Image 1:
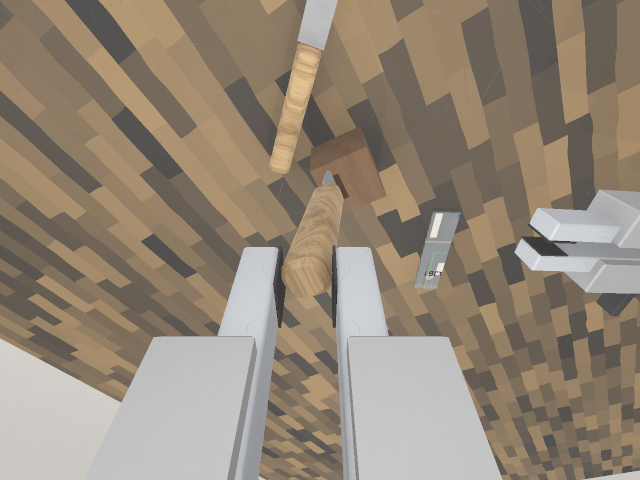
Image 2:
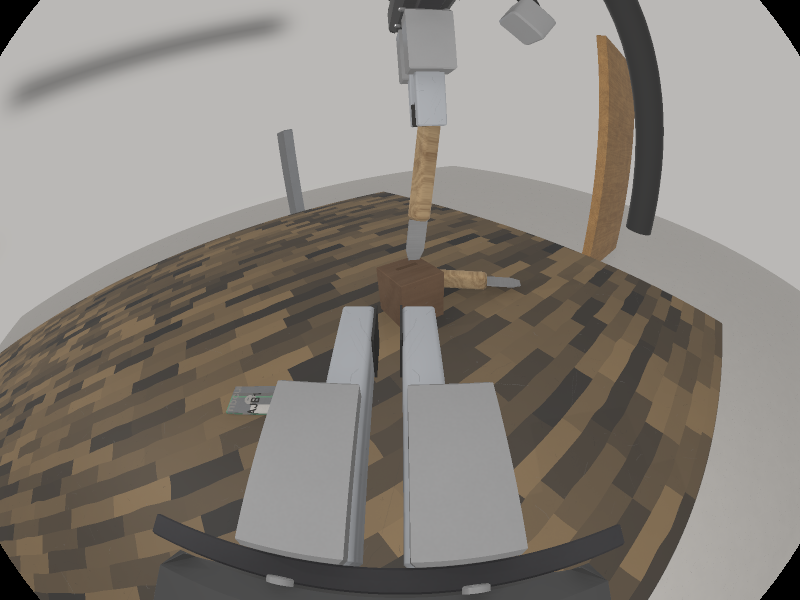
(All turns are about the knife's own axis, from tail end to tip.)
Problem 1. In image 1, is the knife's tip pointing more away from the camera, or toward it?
away
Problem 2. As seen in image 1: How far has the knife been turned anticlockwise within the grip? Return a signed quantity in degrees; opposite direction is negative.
23
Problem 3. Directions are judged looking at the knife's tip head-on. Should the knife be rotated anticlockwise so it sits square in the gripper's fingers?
yes
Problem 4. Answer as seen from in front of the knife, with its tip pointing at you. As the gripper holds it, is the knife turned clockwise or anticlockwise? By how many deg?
clockwise, 23°
